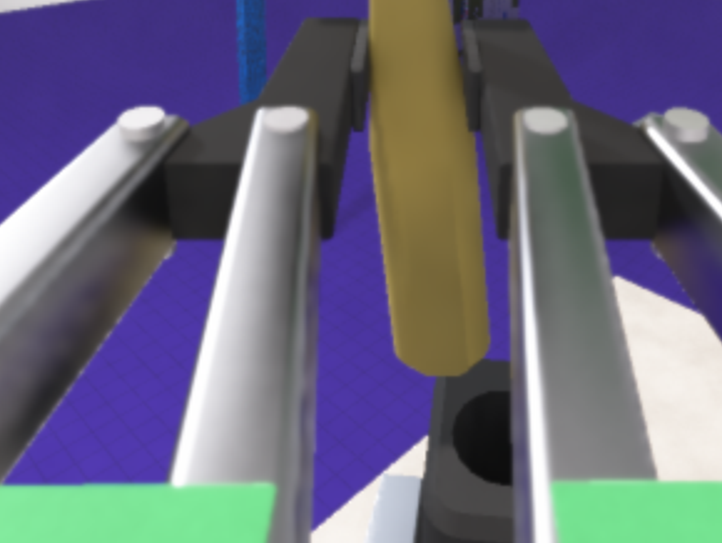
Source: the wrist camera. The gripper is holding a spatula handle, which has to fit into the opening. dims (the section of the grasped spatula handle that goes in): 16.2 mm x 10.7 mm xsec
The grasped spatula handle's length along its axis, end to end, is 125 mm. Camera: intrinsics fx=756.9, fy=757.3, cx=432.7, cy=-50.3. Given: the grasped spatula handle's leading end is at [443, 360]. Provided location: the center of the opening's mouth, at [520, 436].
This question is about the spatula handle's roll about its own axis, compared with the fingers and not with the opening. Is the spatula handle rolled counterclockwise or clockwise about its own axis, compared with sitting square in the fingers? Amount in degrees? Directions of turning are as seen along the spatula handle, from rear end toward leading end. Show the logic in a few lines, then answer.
Across its leading end, its midline runs from [415, 361] to [472, 360]
Square in the fingers, that would run from [415, 362] to [472, 358]
So it's rolled about 4° clockwise
=> 4 degrees clockwise
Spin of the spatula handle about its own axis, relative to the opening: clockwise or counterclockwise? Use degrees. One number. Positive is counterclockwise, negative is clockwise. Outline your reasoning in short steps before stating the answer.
Across its leading end, its midline runs from [415, 361] to [472, 360]
Matched to the opening, that would run from [415, 360] to [472, 361]
So it's rolled about 2° counterclockwise
=> 2
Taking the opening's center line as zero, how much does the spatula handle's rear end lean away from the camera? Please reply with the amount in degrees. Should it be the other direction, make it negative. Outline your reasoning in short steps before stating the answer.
If it were straight, the spatula handle would be seen about 45° from end-on
It's seen about 44° from end-on
Its rear end leans 45 - 44 = 1° towards the camera, so its leading end points away from the camera
=> -1
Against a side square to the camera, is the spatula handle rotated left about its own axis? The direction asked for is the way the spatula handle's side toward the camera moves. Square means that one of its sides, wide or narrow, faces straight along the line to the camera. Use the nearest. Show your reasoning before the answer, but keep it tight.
Across its leading end, its midline runs from [415, 361] to [472, 360]
Square to the camera, that would run from [415, 364] to [472, 357]
So it's rolled about 7° left
=> Yes
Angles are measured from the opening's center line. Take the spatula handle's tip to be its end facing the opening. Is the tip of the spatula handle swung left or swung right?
It's swung right.
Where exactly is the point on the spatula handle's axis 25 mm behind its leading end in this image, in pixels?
[431, 236]
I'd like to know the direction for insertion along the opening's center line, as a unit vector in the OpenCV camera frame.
[0.01, 0.96, 0.29]
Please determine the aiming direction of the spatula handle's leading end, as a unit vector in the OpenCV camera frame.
[0.08, 0.95, 0.30]
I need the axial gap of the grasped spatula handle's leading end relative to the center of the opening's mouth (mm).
15.0
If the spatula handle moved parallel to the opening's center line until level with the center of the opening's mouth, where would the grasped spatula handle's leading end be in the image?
[444, 429]
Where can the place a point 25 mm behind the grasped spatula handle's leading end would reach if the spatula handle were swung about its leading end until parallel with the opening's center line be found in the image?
[443, 235]
